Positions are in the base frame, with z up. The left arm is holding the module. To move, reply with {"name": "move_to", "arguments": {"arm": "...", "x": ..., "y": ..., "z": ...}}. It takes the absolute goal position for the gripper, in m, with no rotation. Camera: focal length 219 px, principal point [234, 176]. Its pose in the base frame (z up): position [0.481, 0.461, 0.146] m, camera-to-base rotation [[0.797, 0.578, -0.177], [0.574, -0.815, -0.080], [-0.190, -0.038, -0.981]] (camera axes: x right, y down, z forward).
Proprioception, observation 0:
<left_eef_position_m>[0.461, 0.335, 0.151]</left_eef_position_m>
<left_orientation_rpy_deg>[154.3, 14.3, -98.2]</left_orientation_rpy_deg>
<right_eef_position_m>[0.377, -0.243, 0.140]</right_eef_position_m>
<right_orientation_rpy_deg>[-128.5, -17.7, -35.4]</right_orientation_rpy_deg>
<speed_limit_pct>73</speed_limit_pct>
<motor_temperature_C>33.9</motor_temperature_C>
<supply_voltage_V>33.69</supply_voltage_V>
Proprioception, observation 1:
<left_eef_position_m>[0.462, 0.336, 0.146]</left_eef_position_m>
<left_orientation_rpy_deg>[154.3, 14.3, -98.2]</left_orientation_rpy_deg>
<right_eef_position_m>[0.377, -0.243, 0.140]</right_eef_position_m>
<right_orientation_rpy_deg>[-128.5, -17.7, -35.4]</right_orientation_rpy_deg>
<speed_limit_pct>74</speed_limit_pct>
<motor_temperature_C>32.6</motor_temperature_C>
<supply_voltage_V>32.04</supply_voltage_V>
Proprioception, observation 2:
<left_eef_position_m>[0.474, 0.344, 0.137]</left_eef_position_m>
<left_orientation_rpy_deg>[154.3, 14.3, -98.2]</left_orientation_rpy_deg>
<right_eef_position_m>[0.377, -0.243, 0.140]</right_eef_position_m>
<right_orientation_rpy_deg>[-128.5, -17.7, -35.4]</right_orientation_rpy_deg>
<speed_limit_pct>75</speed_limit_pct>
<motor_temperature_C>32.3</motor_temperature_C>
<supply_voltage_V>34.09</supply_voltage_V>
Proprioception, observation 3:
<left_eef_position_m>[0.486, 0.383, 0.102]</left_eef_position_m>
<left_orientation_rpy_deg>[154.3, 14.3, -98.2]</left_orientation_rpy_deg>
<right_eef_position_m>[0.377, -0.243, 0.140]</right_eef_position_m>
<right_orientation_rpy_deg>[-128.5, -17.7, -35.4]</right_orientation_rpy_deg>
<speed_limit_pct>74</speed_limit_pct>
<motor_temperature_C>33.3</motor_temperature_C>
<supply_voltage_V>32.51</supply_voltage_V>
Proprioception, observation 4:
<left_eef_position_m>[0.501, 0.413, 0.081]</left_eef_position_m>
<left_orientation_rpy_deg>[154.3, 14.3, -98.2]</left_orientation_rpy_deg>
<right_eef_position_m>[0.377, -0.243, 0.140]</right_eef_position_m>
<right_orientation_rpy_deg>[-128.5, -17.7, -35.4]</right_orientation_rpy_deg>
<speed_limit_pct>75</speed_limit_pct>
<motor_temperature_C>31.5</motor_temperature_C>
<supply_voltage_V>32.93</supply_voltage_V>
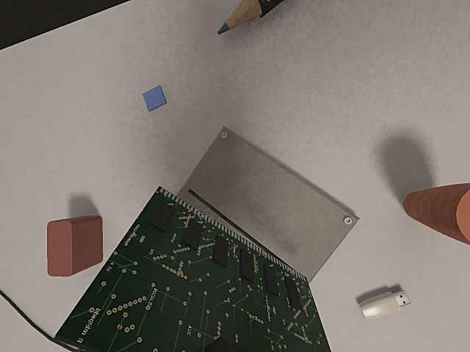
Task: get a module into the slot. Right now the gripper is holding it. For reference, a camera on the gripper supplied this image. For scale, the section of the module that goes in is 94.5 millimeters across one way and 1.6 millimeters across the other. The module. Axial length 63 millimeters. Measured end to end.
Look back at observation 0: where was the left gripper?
[0.461, 0.335, 0.151]

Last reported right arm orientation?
[-128.5, -17.7, -35.4]

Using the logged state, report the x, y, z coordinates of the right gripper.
[0.377, -0.243, 0.140]

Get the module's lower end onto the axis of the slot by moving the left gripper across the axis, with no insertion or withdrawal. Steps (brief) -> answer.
Now at [0.501, 0.413, 0.081]
Move by [0.000, -0.006, 0.000]
x: 0.501 + 0.000 = 0.501
y: 0.413 - 0.006 = 0.407
z: 0.081 + 0.000 = 0.081
Answer: {"name": "move_to", "arguments": {"arm": "left", "x": 0.501, "y": 0.407, "z": 0.081}}
